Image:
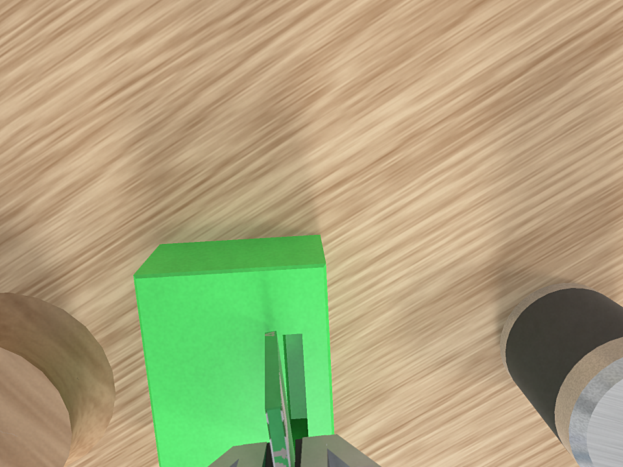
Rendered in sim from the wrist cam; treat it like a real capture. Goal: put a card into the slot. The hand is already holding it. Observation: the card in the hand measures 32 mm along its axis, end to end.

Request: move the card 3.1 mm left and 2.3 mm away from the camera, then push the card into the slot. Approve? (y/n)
No. That move goes the wrong way. Tilt the card's back end 3° left and 7° away from the camera, pivoting on its leading end. Roll it 4° clockwise, as seen from its back end. Move the card 3.1 mm right and 2.3 mm away from the camera. Then push it straight in.

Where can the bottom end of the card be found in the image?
(280, 394)

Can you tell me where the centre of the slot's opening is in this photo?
(296, 396)

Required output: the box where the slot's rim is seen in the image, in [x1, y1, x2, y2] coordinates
[282, 333, 309, 456]

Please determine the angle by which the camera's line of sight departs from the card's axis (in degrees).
23°

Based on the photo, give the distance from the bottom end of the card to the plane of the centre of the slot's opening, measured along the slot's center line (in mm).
3.2 mm

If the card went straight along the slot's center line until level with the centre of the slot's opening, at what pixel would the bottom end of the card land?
(280, 385)

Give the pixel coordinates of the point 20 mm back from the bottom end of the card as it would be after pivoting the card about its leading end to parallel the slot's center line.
(277, 464)

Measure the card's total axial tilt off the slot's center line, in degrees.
7°
